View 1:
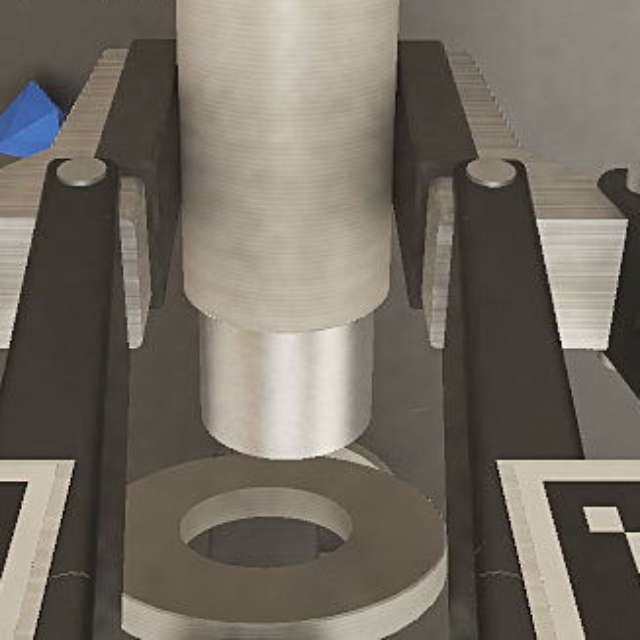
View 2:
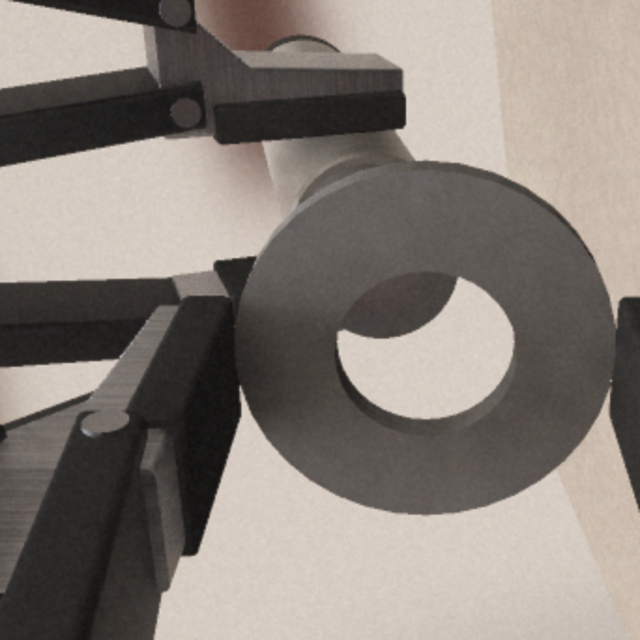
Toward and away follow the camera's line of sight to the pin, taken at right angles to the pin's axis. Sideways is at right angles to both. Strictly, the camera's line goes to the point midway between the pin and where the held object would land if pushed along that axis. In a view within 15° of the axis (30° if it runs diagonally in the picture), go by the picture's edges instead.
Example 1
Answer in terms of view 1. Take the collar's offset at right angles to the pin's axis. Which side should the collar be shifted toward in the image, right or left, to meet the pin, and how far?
Right, 3 mm
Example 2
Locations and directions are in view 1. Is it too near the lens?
No
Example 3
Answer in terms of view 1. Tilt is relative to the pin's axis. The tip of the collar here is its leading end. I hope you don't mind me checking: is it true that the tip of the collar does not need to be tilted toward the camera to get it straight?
No
